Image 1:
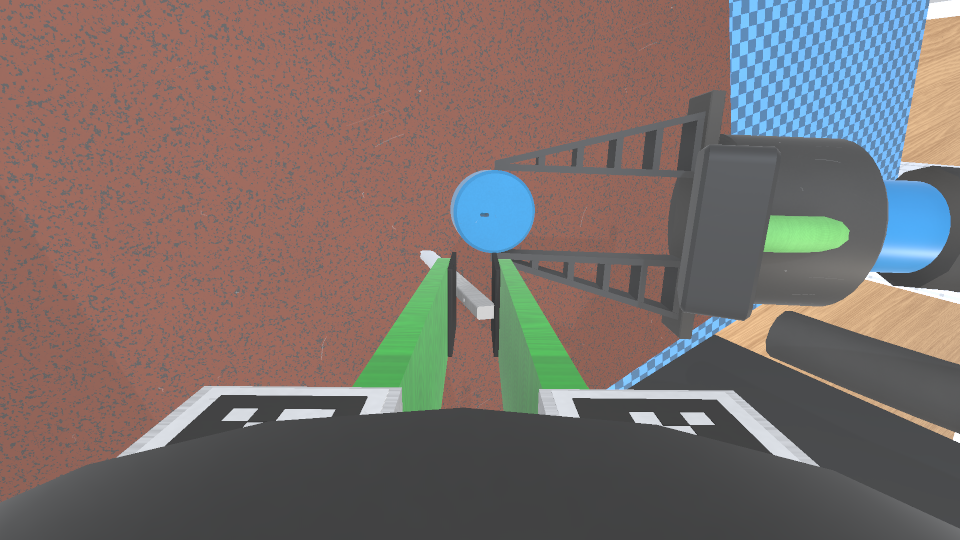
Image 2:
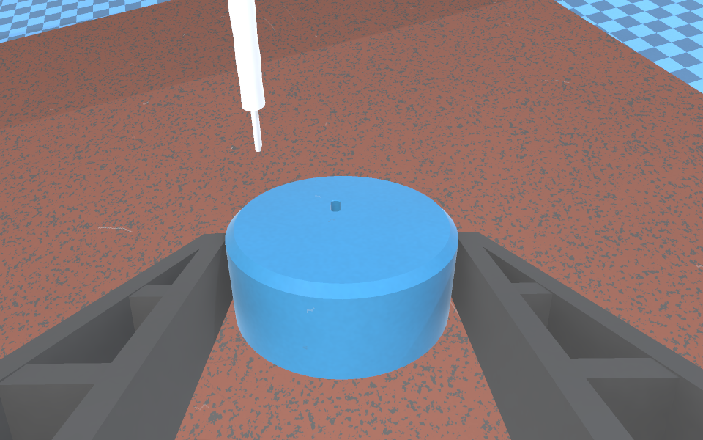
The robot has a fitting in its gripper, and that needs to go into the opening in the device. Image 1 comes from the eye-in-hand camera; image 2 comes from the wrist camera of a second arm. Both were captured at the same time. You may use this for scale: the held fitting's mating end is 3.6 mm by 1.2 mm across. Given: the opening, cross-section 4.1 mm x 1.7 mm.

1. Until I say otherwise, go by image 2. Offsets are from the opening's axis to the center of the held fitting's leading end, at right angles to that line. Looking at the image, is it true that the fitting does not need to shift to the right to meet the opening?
No
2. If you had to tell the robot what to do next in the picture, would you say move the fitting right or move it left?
I'd say move it right.
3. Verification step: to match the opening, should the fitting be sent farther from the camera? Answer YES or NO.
NO
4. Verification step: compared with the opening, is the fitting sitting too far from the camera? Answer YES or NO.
YES
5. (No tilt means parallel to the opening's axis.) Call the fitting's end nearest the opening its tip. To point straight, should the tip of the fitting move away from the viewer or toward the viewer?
toward
